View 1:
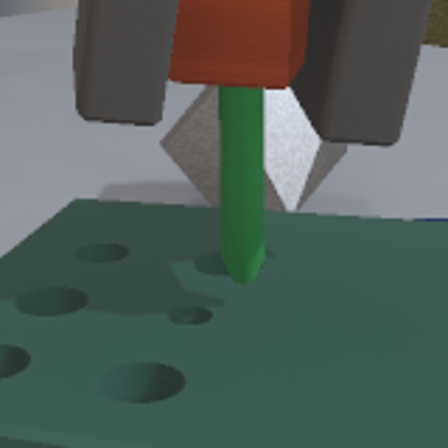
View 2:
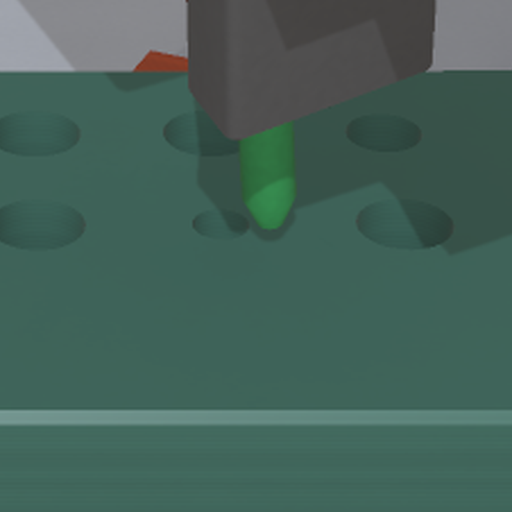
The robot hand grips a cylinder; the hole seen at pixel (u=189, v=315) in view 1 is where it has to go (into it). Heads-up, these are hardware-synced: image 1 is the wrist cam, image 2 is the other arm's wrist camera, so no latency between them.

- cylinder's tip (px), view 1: (243, 278)
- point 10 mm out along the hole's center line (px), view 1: (185, 215)
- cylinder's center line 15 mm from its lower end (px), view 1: (242, 131)
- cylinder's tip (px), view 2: (270, 221)
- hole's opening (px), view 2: (220, 224)
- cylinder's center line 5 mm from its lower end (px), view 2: (267, 165)
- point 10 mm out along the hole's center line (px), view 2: (228, 109)
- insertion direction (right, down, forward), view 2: [0.01, 0.77, 0.63]
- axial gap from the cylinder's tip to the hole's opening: 3 mm
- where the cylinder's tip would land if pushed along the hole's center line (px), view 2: (267, 254)
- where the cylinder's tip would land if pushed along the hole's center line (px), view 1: (244, 306)

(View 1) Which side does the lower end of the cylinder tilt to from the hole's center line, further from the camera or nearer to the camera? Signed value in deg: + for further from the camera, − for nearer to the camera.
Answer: 7

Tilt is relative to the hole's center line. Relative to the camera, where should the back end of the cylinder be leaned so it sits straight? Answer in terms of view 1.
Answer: Away from the camera

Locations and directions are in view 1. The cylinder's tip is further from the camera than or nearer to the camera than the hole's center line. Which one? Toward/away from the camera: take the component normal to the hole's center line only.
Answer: further

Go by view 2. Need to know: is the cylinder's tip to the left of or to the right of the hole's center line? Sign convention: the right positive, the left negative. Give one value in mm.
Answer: 4

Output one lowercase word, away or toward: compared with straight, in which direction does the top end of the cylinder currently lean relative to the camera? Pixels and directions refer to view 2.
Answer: toward

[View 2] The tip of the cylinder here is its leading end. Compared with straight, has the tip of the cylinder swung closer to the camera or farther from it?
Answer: farther

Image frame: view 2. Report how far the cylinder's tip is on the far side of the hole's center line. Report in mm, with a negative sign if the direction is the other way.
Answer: -4

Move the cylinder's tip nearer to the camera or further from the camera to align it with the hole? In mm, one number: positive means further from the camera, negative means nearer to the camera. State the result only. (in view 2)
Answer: 4
